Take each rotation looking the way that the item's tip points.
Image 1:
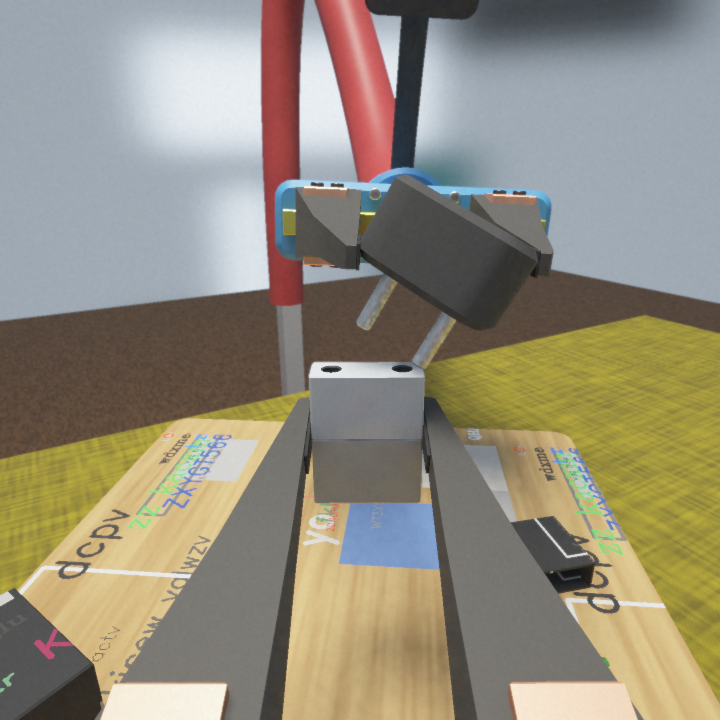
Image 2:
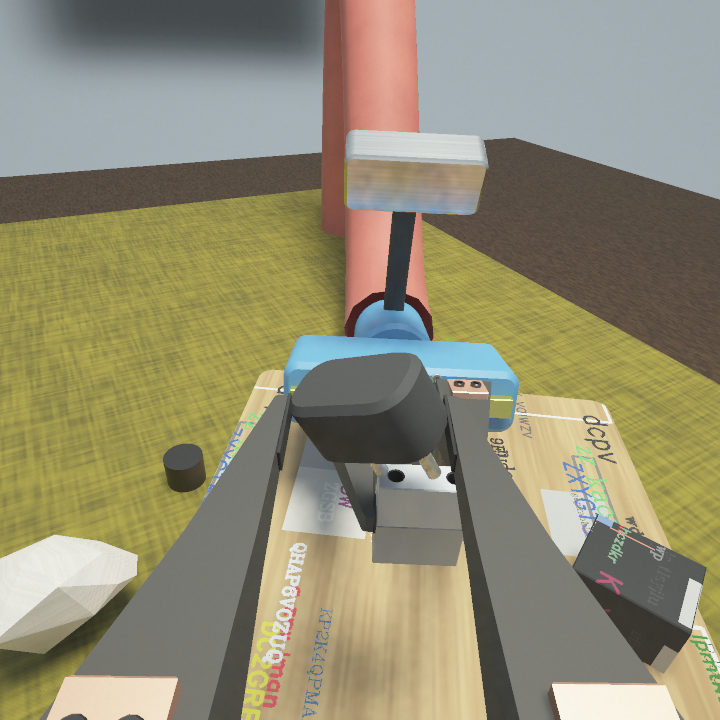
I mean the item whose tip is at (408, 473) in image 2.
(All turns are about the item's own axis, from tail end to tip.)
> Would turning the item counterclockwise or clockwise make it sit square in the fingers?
Counterclockwise
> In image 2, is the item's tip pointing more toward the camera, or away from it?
Away
